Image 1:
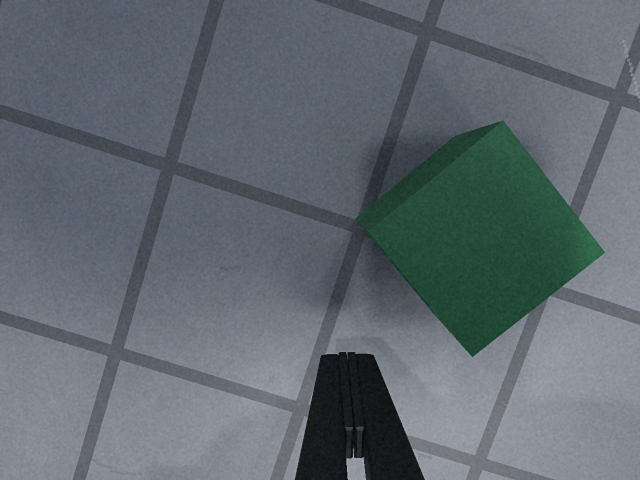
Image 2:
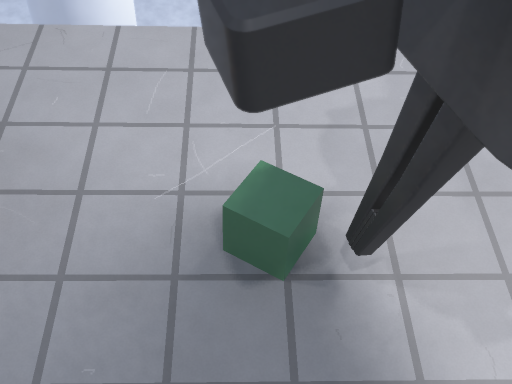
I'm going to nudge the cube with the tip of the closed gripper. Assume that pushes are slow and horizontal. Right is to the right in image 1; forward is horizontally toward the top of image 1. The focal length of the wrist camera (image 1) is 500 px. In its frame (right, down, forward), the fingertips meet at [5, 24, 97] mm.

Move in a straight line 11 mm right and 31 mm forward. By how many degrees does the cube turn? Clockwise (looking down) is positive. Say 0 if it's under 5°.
33
